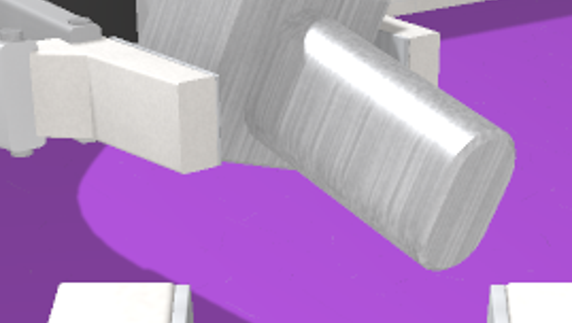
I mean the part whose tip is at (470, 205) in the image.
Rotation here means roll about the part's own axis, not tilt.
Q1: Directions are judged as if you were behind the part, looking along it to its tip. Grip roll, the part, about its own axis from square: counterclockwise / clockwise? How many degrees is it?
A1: Counterclockwise, 18°
